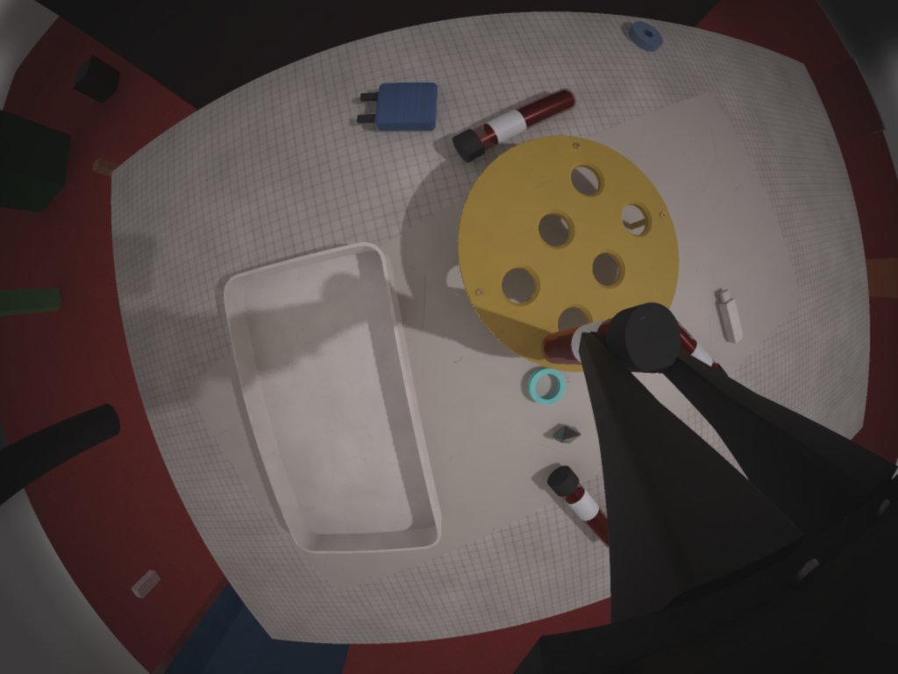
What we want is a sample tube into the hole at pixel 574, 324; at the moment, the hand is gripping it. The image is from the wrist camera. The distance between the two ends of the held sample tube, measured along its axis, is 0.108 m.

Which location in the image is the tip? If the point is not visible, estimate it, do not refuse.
[555, 348]
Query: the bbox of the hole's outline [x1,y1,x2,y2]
[558, 307, 590, 341]
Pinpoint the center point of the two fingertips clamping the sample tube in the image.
[616, 341]
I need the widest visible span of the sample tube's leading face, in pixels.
28 px
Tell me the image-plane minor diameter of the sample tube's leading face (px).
26 px
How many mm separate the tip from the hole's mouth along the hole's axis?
8.0 mm
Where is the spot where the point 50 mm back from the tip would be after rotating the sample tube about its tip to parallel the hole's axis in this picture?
[586, 362]
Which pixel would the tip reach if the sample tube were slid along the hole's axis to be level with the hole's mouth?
[551, 346]
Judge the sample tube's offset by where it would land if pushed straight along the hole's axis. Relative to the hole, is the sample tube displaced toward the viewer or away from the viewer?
Toward the viewer
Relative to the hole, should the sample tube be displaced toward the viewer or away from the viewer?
Away from the viewer
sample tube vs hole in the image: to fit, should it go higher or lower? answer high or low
high
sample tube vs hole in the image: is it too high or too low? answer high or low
low
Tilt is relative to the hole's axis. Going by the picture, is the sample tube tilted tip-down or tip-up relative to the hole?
tip-down
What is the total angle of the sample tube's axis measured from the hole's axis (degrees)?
10°
